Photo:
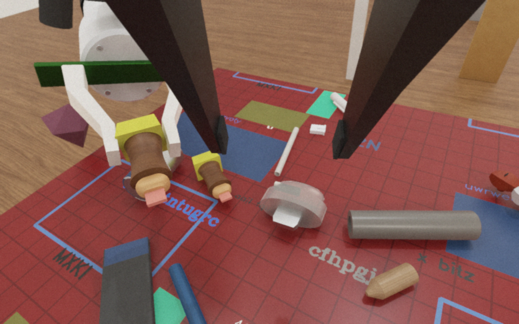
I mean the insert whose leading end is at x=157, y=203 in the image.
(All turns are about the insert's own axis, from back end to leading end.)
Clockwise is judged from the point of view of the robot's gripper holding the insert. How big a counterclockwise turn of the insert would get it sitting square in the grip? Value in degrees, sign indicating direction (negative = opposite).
12
